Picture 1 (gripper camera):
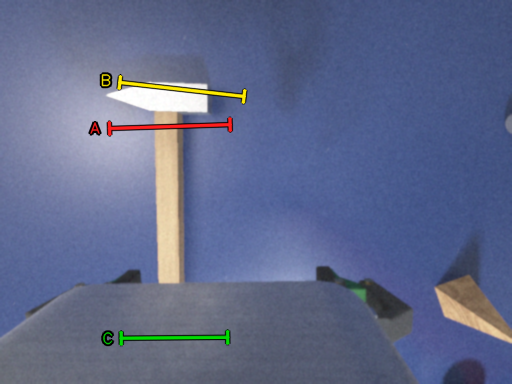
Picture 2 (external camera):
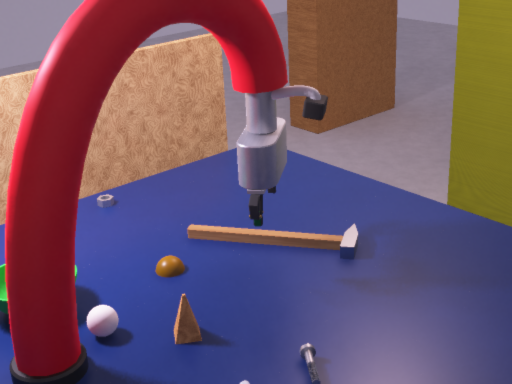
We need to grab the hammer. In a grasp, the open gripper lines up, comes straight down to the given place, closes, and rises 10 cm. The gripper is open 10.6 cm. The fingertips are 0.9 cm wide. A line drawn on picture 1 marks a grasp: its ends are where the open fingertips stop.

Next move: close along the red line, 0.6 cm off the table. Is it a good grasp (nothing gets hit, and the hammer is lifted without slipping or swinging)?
Yes
